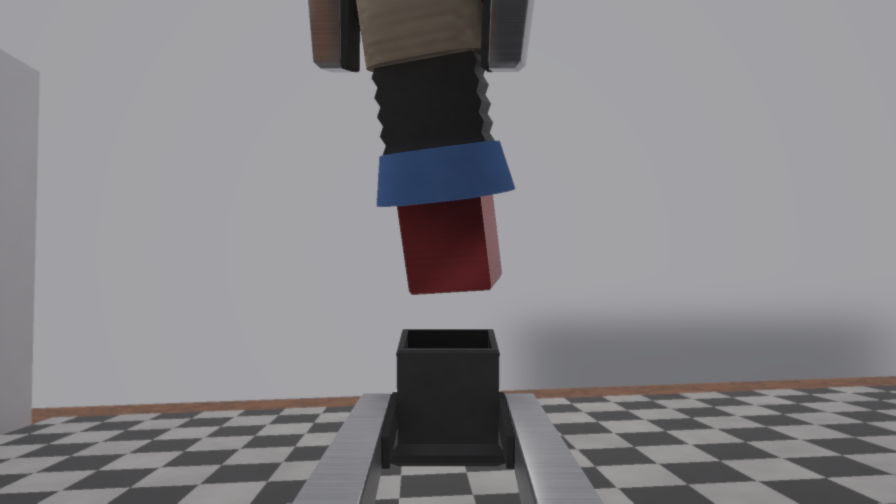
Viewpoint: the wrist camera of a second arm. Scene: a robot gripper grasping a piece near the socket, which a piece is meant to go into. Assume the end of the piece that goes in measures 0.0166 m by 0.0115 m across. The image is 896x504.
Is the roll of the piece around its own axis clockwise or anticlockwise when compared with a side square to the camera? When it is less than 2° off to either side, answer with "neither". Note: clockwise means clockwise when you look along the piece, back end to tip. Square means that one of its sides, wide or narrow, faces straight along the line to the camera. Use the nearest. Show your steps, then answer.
Across its tip, its midline runs from (420, 288) to (495, 283)
Square to the camera, that would run from (418, 290) to (495, 281)
So it's rolled about 16° clockwise
Final answer: clockwise
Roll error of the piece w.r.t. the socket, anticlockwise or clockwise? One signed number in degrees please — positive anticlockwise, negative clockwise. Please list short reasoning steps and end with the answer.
Across its tip, its midline runs from (420, 288) to (495, 283)
Matched to the socket, that would run from (418, 290) to (495, 281)
So it's rolled about 16° clockwise
Final answer: -16
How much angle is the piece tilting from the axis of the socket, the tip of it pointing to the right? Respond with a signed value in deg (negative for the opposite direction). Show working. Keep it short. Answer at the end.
Tip at (457, 286)
50 mm back along its center line: (424, 29)
If it were straight, that would be at (457, 26)
The difference has a component of 33.7 px to the left
At about 5.3 px/mm, that's 33.7 / 5.3 = 6.4 mm
Its back end leans asin(6.4 / 50) = 7° that way, so its tip points to the right
Final answer: 7
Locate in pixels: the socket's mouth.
(448, 338)
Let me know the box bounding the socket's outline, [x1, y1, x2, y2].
[403, 330, 492, 348]
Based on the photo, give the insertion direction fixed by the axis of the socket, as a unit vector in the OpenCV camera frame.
[0.00, 0.99, 0.16]
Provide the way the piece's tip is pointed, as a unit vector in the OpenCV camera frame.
[0.13, 0.98, 0.16]
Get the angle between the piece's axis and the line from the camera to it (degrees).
78
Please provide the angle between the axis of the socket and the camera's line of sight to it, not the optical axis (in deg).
72
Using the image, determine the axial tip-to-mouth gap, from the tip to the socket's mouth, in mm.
10.9
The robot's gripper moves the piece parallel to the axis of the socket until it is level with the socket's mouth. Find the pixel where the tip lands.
(457, 337)
